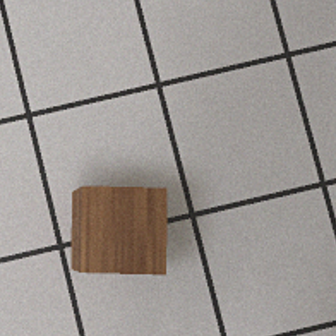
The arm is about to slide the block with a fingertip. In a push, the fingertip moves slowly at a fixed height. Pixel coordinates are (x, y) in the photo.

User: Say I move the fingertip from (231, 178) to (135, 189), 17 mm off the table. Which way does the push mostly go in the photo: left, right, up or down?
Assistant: left

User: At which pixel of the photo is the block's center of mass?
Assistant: (116, 230)

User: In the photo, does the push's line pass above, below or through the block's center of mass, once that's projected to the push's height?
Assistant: Above it

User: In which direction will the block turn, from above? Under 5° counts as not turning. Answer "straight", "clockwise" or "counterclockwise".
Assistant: counterclockwise
